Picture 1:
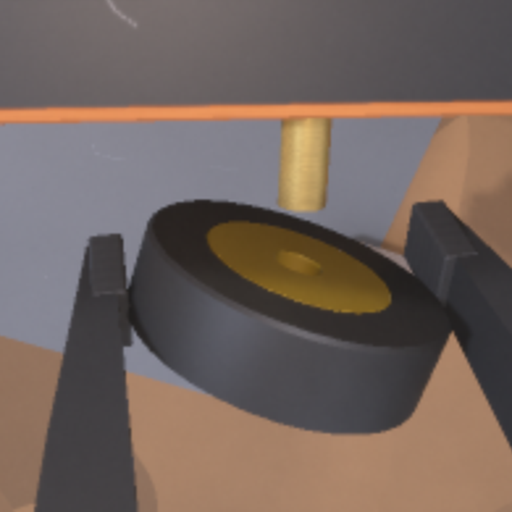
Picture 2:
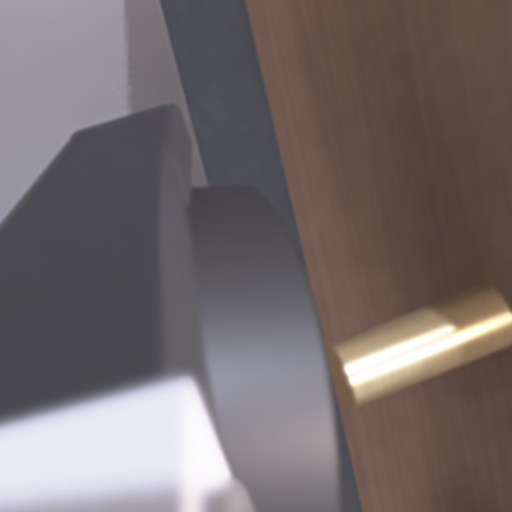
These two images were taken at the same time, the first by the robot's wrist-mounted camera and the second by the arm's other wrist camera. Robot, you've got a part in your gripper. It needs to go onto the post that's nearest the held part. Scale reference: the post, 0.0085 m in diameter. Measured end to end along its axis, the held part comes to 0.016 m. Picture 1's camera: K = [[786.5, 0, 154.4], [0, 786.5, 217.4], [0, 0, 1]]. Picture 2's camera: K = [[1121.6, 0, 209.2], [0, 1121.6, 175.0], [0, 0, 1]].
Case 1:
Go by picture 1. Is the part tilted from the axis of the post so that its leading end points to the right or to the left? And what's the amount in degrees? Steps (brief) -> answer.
Leading end at (298, 263)
10 mm back along its center line: (280, 310)
If it were straight, that would be at (295, 313)
The difference has a component of 14.9 px to the left
At about 5.46 px/mm, that's 14.9 / 5.46 = 2.7 mm
Its tail end leans asin(2.7 / 10) = 16° that way, so its leading end points to the right
=> 16° right
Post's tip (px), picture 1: (301, 204)
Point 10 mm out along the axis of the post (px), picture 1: (298, 256)
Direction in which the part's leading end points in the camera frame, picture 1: [0.27, -0.90, -0.34]
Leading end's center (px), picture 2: (262, 410)
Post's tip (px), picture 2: (340, 377)
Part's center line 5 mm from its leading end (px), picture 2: (223, 414)
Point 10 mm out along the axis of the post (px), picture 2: (269, 405)
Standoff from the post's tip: 11.1 mm
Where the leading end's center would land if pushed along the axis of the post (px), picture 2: (341, 378)
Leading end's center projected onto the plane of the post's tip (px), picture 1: (301, 204)
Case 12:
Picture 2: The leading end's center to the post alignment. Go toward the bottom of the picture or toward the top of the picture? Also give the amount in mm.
0.2 mm up
